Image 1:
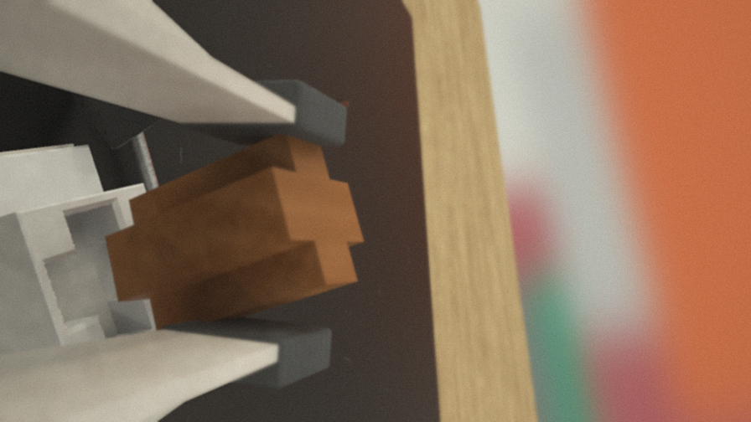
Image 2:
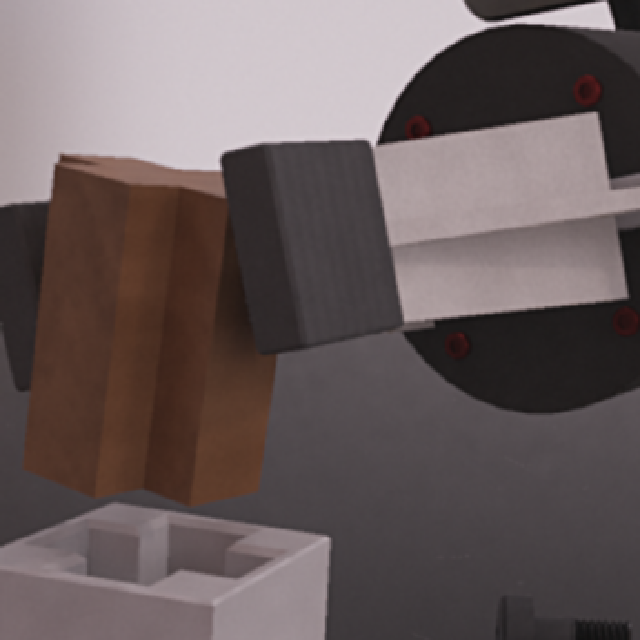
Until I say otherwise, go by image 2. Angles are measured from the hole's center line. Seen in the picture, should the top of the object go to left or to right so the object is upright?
left
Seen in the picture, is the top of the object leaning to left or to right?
right
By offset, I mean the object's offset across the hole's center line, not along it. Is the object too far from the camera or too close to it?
Too close to the camera, by 1 mm.
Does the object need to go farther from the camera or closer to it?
Farther from the camera, by 1 mm.
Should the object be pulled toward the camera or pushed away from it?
pushed
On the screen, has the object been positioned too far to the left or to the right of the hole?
It has been positioned too far to the left.
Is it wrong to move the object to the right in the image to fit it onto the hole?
No
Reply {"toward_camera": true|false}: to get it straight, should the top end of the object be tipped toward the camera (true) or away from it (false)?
{"toward_camera": false}
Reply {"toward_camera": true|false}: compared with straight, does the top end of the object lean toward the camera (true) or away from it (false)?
{"toward_camera": true}
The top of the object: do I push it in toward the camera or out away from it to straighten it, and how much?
Out away from the camera, 4 degrees
